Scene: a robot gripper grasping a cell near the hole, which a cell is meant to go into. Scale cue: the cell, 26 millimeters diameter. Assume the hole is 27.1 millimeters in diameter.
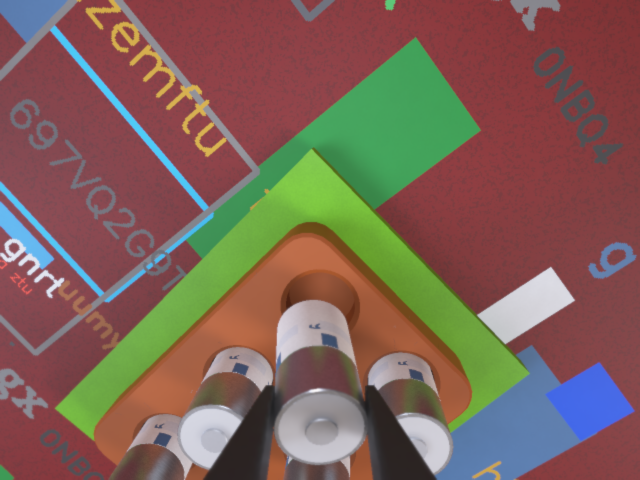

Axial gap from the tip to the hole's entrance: 10.1 mm
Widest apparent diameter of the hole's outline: 70 px
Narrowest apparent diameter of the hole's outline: 64 px
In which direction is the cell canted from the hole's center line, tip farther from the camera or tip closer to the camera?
Closer
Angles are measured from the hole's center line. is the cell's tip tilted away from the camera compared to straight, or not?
no
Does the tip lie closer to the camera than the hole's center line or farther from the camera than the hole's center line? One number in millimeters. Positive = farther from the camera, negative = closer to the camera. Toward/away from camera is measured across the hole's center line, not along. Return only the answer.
5.3
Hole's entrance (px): [320, 307]
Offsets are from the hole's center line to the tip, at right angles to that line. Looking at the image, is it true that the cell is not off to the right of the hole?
Yes
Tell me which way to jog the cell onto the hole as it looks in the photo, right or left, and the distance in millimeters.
Right, 1.4 millimeters
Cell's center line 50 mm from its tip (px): [321, 429]
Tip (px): [312, 330]
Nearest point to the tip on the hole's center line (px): [318, 318]
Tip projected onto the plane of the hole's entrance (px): [314, 319]
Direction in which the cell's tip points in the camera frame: [-0.06, -0.36, 0.93]
